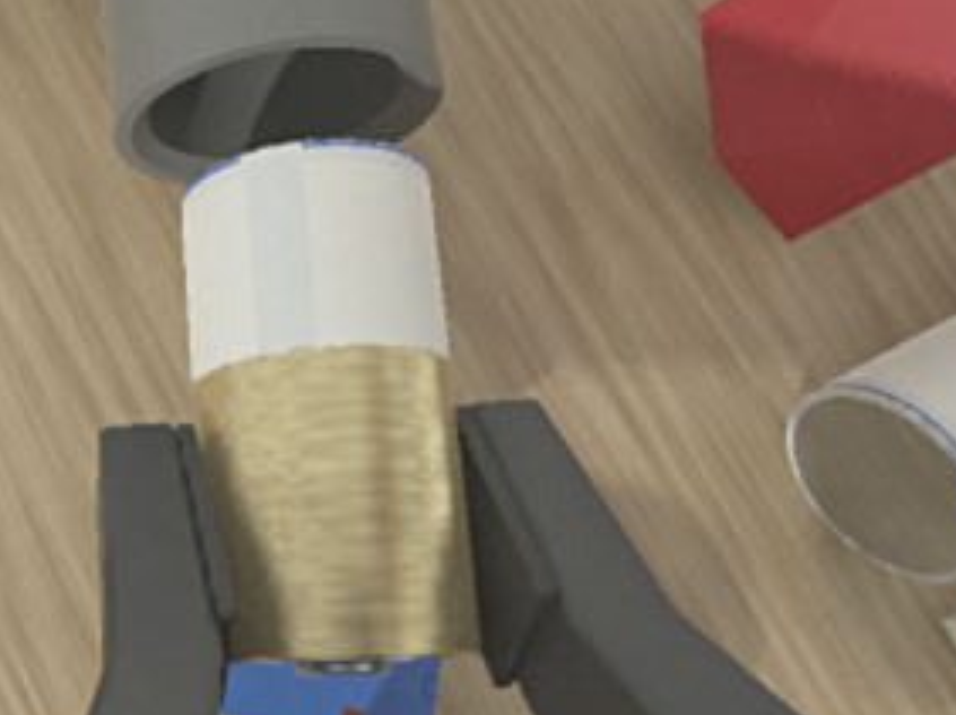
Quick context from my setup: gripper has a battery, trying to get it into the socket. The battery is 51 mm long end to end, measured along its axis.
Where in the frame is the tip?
(302, 191)

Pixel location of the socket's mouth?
(274, 122)

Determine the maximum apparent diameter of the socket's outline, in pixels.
260 px

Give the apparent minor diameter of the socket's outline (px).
108 px

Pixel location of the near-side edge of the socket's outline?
(265, 62)

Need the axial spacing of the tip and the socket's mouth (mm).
8.2 mm

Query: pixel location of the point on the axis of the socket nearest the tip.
(282, 191)

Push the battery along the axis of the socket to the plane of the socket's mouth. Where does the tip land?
(293, 122)

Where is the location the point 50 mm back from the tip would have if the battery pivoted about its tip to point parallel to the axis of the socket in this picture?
(361, 660)

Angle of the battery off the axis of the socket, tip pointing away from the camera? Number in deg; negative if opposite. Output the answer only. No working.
1
